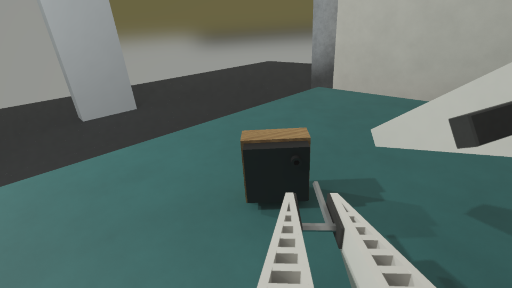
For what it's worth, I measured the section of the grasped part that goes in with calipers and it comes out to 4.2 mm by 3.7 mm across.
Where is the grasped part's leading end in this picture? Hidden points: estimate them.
(315,183)
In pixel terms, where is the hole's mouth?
(296,162)
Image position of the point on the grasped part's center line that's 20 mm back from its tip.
(321,200)
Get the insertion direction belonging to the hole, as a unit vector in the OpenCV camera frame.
[0.02, -0.42, 0.91]
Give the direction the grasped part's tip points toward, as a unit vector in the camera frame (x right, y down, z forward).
[0.04, -0.36, 0.93]
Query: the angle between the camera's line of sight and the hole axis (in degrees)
29
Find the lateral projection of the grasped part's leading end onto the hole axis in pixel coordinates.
(302,186)
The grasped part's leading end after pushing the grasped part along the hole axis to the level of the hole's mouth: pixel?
(307,160)
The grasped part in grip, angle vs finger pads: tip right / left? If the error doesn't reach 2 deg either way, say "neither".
neither
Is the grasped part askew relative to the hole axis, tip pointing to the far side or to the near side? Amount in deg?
3 deg to the far side
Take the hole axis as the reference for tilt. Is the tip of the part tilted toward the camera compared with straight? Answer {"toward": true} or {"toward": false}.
{"toward": false}
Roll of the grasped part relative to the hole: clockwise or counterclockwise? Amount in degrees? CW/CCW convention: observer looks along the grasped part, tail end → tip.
Hard to tell from this view: probably between 37 deg clockwise and 13 deg counterclockwise. I'd look again from closer, or from another side.
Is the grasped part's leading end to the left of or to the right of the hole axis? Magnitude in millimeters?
8.7 mm right
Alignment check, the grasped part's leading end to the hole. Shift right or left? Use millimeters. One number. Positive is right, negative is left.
-8.7
